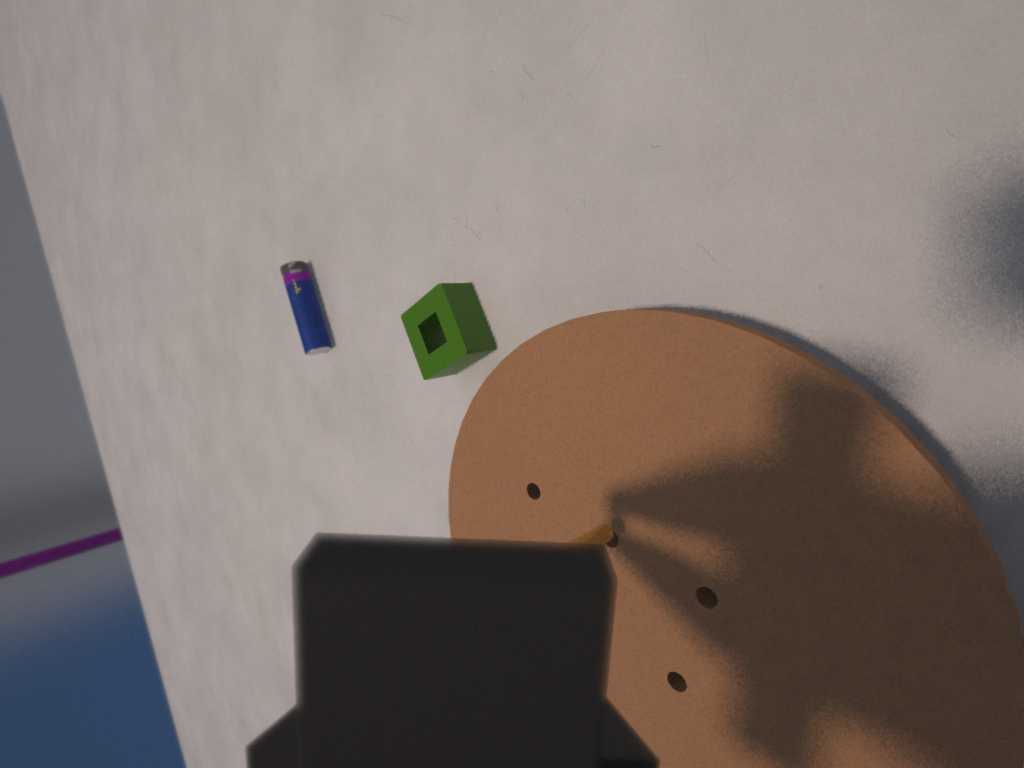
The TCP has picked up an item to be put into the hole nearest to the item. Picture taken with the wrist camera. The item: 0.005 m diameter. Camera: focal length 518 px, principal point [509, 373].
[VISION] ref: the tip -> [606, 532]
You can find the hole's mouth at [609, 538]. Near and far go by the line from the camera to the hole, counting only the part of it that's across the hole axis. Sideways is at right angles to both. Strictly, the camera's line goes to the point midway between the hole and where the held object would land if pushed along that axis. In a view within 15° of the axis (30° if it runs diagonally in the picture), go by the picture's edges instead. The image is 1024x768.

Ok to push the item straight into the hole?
Not yet. Tilt the item's rear end 4° down in the image, pivoting on its tip. Move the item 2.0 mm down in the image and 5.5 mm farther from the camera. Then push it straight in.
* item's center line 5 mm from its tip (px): [596, 537]
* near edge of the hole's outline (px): [616, 534]
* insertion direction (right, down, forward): [0.66, -0.14, 0.74]
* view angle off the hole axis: 40°
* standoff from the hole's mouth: 6.4 mm
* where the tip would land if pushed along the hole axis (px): [617, 524]
